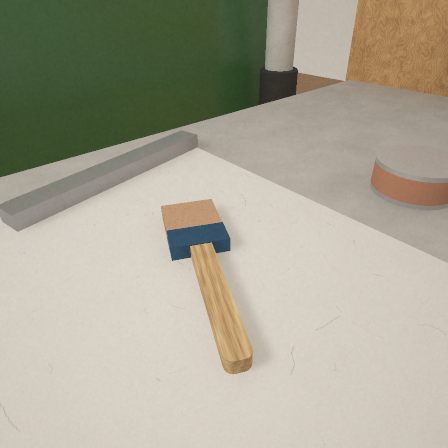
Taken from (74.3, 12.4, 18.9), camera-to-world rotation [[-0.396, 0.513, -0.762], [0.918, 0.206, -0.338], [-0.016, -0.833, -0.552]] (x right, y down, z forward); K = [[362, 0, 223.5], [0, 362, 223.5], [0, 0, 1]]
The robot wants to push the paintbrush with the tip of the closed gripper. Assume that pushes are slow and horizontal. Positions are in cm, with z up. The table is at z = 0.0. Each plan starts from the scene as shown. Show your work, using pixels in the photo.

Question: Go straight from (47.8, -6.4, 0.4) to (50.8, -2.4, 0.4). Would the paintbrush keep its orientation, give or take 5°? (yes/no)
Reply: Center of mass: (201, 250)
Path: (160, 203) to (180, 227)
Looking along the push, its line passes 0.1 cm right of the center of mass.
That leaves almost no lever to turn it.
Answer: yes

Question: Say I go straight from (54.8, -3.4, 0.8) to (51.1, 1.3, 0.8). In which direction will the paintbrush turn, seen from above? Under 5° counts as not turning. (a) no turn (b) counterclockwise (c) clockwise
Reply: Center of mass: (201, 250)
Path: (145, 245) to (214, 234)
Looking along the push, its line passes 1.6 cm left of the center of mass.
Pushing on the left turns it clockwise.
Answer: c

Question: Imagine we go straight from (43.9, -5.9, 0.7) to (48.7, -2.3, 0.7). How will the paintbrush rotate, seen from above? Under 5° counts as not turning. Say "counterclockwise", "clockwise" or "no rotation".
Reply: Center of mass: (201, 250)
Path: (182, 185) to (191, 214)
Looking along the push, its line passes 0.1 cm left of the center of mass.
That leaves almost no lever to turn it.
Answer: no rotation

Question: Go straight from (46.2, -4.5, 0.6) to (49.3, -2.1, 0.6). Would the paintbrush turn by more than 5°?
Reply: Center of mass: (201, 250)
Path: (183, 198) to (190, 218)
The line of the push goes through the center of mass.
That leaves almost no lever to turn it.
Answer: No
